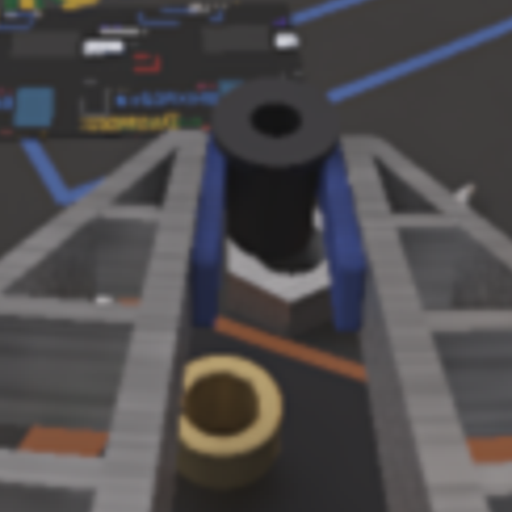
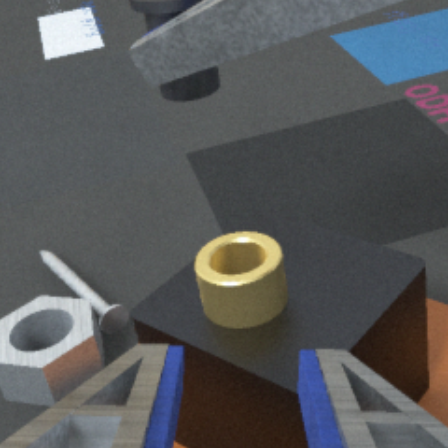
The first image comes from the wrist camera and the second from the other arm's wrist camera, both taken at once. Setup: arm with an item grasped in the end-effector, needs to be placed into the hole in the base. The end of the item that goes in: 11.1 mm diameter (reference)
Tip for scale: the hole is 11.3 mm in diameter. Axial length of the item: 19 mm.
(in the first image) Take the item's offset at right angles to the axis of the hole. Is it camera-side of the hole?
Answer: No.
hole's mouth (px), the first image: (221, 402)
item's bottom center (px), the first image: (270, 227)
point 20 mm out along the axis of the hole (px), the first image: (221, 324)
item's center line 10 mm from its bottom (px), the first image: (273, 173)
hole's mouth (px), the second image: (237, 256)
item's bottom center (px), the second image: (190, 88)
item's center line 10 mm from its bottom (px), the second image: (180, 36)
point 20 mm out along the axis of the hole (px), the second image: (221, 168)
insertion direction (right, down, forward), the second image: [0.12, 0.84, 0.53]
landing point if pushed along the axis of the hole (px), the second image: (219, 237)
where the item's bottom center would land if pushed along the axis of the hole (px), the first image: (263, 372)
